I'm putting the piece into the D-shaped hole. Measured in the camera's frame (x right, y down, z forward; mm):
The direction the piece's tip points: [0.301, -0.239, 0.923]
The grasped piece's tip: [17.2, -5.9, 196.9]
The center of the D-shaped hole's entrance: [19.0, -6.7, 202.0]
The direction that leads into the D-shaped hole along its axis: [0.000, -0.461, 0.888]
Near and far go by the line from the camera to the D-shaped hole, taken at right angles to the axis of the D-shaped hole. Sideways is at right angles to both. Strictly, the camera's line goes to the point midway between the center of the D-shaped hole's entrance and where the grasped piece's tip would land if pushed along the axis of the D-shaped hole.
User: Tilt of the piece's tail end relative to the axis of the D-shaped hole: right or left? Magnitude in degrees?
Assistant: Left, 15°
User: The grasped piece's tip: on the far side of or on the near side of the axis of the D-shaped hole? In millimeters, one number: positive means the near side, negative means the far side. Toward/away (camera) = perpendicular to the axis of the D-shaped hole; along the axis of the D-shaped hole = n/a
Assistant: 1.9
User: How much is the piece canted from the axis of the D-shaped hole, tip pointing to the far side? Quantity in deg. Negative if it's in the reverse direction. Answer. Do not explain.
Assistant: 16
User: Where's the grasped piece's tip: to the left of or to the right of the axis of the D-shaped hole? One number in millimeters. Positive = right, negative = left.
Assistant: -1.4
